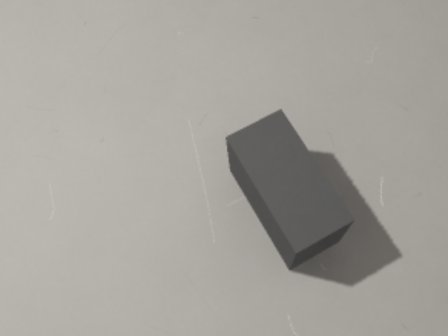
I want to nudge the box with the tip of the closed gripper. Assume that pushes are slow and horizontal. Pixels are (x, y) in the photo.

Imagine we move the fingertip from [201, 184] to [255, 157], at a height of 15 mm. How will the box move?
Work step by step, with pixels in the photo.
In the photo, it goes mostly right.
The center of mass is at [285, 192]. Projected to the push's height, it's at [284, 198].
The push's line passes above the center of mass.
Pushing right, above the center of mass, turns it clockwise.
Answer: It slides, and turns clockwise by about 35° (seen from above).
